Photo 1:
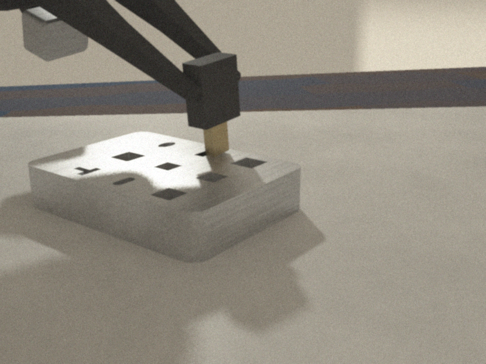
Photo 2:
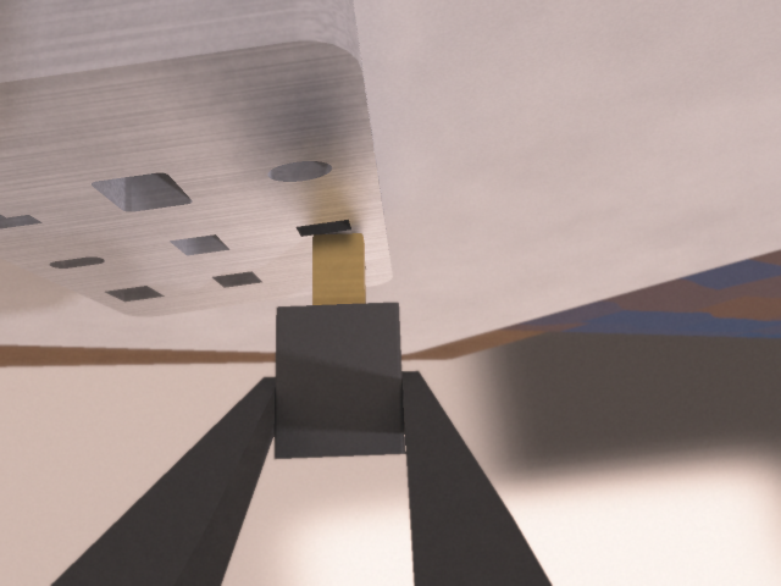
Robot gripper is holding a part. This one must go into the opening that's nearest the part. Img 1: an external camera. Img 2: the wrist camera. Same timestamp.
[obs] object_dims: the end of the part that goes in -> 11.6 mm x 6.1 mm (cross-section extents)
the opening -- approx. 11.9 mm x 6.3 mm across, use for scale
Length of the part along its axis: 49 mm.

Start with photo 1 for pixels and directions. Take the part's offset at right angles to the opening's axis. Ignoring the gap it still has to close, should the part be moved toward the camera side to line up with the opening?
No

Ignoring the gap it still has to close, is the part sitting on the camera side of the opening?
Yes
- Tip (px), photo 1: (217, 152)
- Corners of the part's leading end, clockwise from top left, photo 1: (206, 155), (220, 148), (228, 150), (214, 157)
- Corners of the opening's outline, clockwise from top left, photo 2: (295, 226), (348, 219), (351, 229), (301, 236)
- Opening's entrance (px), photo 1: (205, 153)
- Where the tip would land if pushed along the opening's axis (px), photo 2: (338, 235)

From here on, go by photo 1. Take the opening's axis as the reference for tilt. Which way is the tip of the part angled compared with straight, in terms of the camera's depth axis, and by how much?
Away from the camera, 4°
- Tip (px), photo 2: (339, 238)
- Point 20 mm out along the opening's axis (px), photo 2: (333, 314)
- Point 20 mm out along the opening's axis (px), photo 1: (204, 115)

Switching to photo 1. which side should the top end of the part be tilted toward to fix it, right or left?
right

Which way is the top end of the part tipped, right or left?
It's tipped left.

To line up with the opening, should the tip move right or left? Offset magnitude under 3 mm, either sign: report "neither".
Left

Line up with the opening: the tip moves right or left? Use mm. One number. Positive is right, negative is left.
-6
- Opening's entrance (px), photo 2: (324, 228)
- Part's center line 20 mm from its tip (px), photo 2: (340, 321)
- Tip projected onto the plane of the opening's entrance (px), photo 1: (217, 154)

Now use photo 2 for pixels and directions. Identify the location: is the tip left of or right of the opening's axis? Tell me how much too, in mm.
Right, 3 mm

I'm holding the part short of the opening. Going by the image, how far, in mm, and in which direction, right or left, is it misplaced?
3 mm, right
